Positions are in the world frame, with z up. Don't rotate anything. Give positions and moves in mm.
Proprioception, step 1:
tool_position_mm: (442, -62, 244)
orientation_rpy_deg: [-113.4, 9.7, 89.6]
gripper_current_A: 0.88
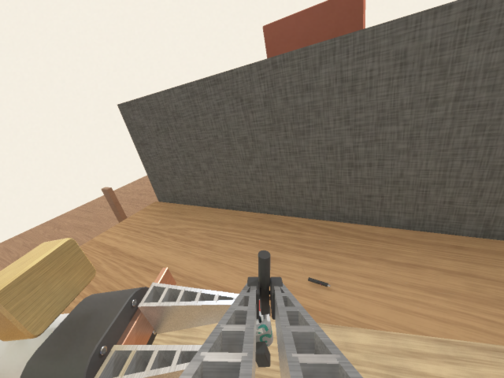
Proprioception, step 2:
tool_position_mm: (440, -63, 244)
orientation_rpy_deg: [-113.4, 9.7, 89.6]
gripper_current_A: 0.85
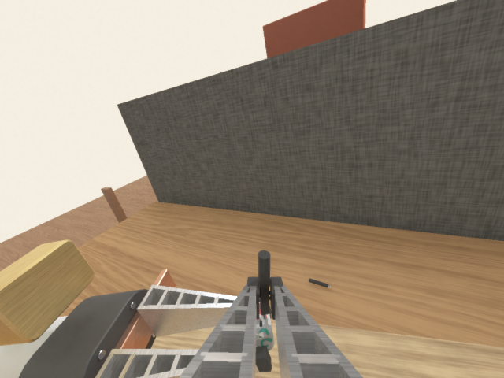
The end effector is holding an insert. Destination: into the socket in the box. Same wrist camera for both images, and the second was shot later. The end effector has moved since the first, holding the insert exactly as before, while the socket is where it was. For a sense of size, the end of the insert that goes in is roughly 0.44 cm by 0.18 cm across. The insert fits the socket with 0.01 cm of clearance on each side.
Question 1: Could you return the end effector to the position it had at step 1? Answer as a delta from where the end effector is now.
(2, 1, 0)
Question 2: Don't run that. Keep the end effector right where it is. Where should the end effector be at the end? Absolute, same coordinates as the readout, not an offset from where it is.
(440, -63, 244)
